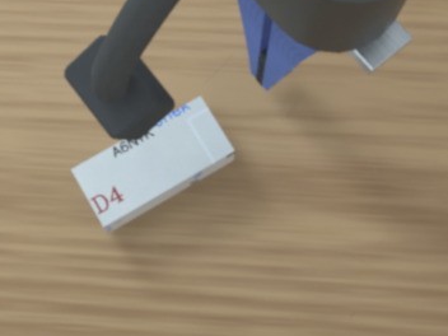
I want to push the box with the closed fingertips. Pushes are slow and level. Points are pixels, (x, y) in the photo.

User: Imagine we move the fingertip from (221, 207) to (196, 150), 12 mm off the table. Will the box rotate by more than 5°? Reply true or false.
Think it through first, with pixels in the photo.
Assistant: In the photo, it goes mostly up.
The center of mass is at (154, 164).
The push's line passes right of the center of mass.
Pushing up, right of the center of mass, turns it counterclockwise.
Answer: true
